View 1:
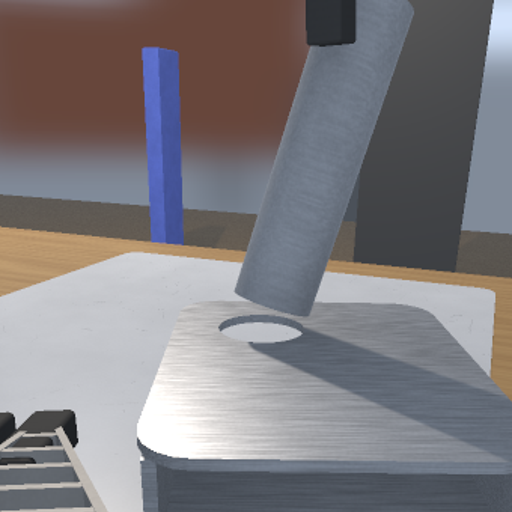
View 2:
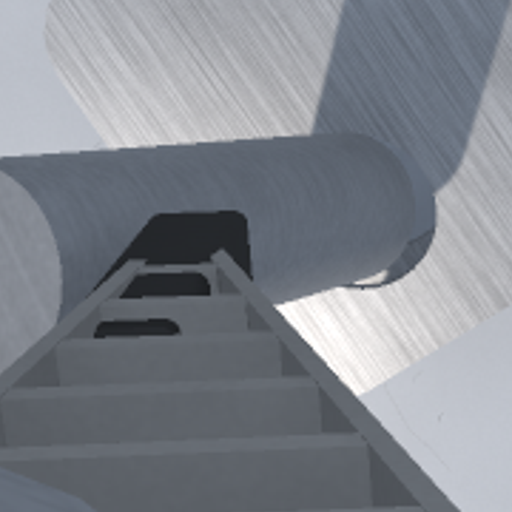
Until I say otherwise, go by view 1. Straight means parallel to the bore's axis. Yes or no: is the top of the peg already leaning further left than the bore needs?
no
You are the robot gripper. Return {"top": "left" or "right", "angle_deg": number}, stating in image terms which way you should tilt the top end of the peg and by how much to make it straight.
{"top": "left", "angle_deg": 17}
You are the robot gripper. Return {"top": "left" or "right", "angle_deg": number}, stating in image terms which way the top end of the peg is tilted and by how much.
{"top": "right", "angle_deg": 17}
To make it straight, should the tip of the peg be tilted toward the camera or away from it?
The tip should be tilted 8° away from the camera.
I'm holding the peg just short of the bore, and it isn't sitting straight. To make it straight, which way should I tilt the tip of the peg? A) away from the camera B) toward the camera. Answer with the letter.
A
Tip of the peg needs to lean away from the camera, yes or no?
Yes
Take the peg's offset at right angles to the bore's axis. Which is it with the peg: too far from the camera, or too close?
Too close to the camera, 2 mm.
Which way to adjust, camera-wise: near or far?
Far.
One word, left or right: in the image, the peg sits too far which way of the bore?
right
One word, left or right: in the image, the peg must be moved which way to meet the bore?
left
